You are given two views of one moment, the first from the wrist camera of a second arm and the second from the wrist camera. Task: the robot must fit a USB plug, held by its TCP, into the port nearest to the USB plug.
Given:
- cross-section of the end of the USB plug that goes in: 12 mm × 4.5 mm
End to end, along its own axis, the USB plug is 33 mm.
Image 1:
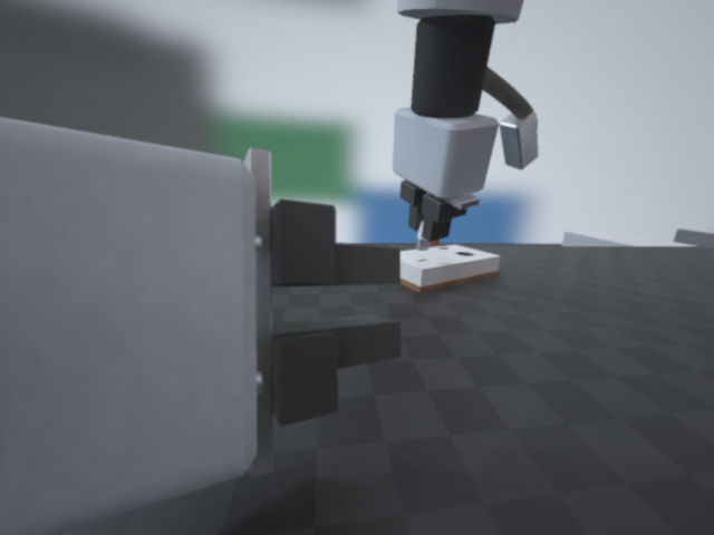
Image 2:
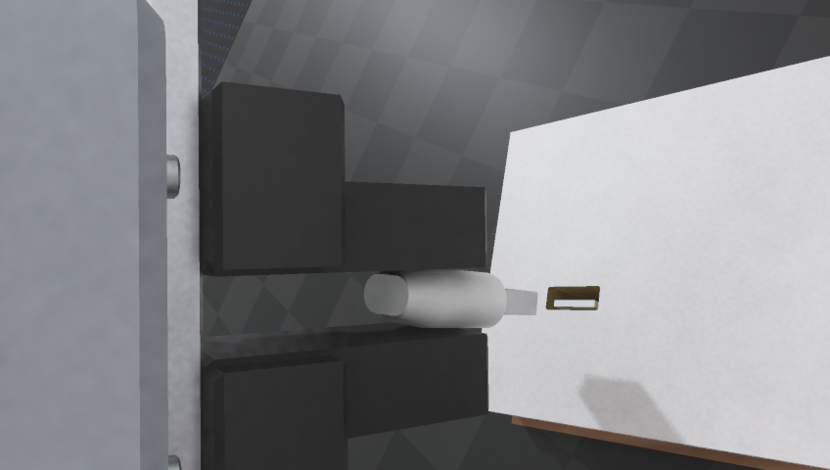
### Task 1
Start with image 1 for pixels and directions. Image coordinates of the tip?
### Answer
[421, 250]
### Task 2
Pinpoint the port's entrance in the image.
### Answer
[422, 260]
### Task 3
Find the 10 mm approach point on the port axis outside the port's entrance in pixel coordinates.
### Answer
[423, 250]
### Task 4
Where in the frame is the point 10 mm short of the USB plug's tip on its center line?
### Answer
[424, 240]
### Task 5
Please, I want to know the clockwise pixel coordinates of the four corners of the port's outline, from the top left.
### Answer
[416, 260], [425, 259], [428, 260], [419, 261]
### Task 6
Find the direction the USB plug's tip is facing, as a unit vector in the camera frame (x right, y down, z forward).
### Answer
[-0.18, 0.89, 0.43]
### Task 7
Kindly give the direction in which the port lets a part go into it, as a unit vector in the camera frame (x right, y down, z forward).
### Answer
[-0.03, 0.95, 0.30]
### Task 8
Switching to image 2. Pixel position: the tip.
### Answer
[512, 300]
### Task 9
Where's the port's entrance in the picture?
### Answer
[572, 298]
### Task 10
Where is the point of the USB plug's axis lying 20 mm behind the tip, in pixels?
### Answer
[442, 297]
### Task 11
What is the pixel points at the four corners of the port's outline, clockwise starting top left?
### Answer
[548, 286], [600, 285], [597, 310], [545, 309]
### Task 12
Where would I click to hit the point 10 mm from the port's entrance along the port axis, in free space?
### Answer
[542, 286]
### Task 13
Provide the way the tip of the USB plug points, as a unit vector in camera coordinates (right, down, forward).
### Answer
[0.71, 0.10, 0.70]
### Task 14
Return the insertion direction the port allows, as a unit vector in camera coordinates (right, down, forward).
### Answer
[0.72, 0.29, 0.63]
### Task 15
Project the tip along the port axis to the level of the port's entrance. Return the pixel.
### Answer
[548, 313]
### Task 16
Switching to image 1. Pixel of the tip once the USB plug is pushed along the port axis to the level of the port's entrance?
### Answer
[420, 261]
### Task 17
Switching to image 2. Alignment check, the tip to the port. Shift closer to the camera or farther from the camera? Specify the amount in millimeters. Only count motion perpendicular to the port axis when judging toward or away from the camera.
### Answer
4 mm closer
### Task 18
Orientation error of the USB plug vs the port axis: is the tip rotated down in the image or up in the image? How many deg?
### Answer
10.1° up
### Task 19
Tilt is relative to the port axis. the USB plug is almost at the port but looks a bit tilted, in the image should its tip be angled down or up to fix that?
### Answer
its tip should be angled down.
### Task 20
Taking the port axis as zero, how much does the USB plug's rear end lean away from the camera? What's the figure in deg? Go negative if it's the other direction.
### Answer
-5.8
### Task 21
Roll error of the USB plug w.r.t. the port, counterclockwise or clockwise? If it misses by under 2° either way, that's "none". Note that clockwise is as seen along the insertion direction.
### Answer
Clockwise
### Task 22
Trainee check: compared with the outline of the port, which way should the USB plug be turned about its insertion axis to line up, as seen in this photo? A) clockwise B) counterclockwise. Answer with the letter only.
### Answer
B
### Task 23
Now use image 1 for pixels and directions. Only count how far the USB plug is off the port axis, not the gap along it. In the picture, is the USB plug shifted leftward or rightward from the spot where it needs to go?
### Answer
It's shifted leftward.
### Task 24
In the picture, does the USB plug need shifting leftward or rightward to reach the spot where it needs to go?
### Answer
It needs shifting rightward.
